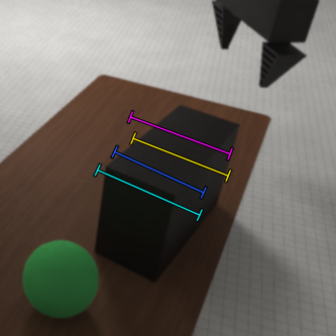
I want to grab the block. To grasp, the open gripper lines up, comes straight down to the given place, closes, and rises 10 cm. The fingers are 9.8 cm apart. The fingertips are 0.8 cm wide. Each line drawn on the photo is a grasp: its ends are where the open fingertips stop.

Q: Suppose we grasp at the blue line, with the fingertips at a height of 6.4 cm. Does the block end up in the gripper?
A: Yes
